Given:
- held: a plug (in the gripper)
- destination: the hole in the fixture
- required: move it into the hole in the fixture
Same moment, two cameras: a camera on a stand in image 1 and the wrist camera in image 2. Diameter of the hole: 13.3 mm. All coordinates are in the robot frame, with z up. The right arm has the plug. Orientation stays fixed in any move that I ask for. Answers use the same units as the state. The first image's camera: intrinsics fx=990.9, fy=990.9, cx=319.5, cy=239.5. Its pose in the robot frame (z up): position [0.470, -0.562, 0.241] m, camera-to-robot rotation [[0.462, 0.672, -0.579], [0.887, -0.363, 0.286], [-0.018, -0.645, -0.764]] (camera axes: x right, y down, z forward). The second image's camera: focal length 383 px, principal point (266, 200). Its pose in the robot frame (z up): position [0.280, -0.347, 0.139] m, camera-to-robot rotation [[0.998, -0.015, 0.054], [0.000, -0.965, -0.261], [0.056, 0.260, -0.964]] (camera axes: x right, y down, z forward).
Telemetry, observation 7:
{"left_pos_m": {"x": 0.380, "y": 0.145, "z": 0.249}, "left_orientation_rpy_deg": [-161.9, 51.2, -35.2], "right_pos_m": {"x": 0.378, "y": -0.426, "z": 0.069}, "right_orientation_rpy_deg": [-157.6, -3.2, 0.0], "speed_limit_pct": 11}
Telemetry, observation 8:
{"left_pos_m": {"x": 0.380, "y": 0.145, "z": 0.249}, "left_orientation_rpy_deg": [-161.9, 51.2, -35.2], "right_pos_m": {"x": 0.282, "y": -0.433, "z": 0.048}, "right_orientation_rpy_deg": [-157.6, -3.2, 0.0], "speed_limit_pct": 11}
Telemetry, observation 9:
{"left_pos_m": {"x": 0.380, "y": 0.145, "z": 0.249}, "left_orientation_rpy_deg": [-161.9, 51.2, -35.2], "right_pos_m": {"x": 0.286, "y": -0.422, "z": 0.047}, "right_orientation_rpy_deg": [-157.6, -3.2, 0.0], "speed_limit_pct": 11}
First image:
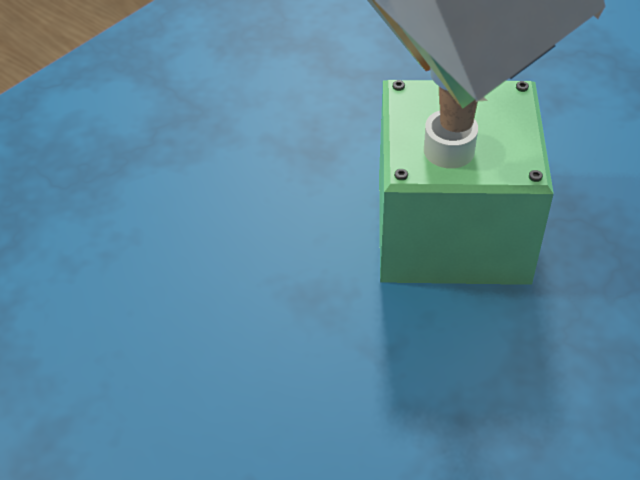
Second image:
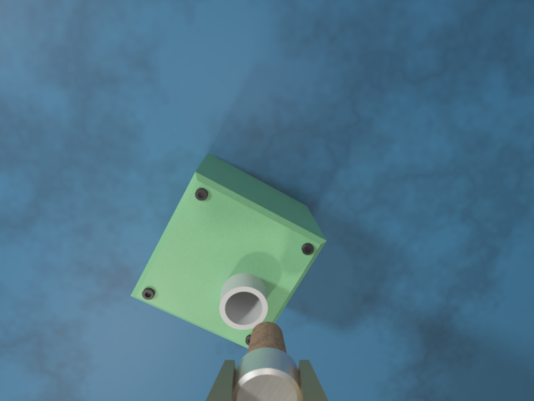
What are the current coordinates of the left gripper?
{"x": 0.380, "y": 0.145, "z": 0.249}
